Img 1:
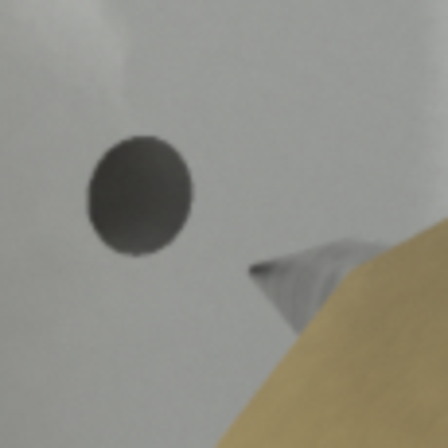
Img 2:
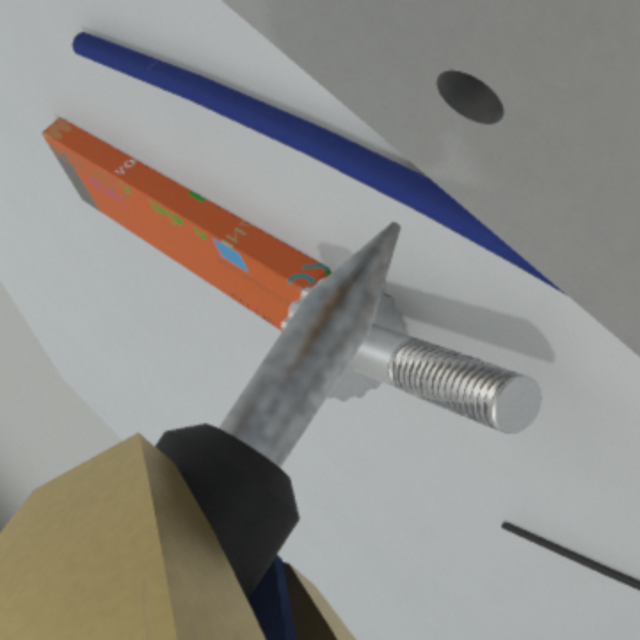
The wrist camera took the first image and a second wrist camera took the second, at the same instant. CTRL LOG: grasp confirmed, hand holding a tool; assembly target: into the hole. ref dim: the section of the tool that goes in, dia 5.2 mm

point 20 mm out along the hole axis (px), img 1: [396, 252]
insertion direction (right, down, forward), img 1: [-0.61, -0.09, 0.79]
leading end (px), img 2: [396, 225]
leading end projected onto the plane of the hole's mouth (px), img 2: [493, 98]
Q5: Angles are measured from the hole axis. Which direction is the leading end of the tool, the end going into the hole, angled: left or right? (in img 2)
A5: left
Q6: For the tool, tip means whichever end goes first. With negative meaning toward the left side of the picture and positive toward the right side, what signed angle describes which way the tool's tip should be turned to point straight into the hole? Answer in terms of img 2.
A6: +4°
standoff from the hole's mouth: 11.7 mm
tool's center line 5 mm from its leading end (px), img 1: [316, 290]
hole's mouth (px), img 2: [469, 97]
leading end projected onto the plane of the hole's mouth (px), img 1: [117, 237]
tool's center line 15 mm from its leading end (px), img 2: [282, 397]
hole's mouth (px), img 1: [140, 196]
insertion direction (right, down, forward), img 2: [0.61, -0.79, 0.05]
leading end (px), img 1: [256, 272]
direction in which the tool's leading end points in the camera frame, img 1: [-0.56, -0.10, 0.82]
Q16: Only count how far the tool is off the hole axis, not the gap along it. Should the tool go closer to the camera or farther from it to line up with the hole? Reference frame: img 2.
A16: Farther
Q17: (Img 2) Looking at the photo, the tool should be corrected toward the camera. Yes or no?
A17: No
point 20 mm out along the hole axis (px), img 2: [307, 308]
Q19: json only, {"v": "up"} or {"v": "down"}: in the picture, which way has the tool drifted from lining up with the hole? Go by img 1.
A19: {"v": "down"}
